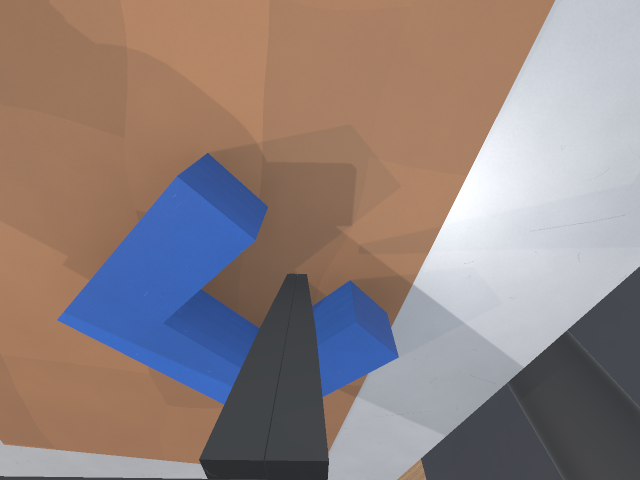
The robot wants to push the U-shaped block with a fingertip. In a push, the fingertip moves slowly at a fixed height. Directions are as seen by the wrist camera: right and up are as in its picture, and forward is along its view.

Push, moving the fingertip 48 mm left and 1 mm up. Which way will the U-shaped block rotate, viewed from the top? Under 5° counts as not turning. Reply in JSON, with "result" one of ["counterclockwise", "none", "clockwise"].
{"result": "counterclockwise"}

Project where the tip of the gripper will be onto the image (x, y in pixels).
(174, 274)

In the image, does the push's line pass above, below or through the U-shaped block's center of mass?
Above it

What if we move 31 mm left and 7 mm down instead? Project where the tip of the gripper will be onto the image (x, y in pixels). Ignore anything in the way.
(220, 295)

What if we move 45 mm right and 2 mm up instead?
(411, 273)
